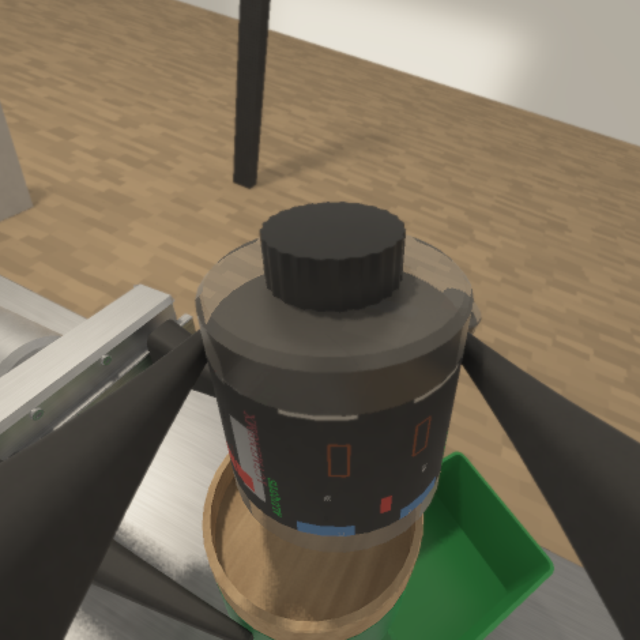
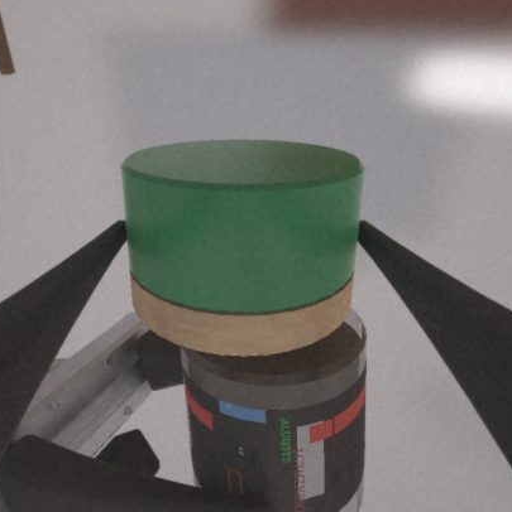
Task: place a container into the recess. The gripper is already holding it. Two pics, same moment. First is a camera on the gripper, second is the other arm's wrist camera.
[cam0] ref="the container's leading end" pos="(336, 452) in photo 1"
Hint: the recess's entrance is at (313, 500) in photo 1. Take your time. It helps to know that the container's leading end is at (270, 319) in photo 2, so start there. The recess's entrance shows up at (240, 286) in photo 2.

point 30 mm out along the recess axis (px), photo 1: (313, 447)
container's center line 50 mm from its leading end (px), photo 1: (334, 325)
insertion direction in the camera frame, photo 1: [-0.02, 0.78, 0.62]
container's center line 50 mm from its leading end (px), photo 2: (275, 438)
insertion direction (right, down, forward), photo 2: [0.00, -0.96, -0.30]
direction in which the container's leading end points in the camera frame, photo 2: [-0.06, -0.97, -0.22]
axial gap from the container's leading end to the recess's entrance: 14.6 mm
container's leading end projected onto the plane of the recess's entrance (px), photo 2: (271, 282)
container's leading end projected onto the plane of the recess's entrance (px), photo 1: (335, 476)

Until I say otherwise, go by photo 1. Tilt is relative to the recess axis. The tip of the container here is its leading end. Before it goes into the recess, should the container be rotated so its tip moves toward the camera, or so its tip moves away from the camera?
It should be rotated so its tip moves away from the camera.

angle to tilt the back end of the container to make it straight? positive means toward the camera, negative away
+5.0°

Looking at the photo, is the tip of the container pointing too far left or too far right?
It's pointing too far right.

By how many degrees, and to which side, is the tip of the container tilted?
2.3° to the right

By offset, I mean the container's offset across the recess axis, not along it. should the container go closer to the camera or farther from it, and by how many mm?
closer to the camera, 8.3 mm

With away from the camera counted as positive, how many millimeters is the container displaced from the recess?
8.3 mm

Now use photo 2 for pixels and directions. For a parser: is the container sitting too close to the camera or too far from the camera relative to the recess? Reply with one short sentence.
It is too far from the camera.
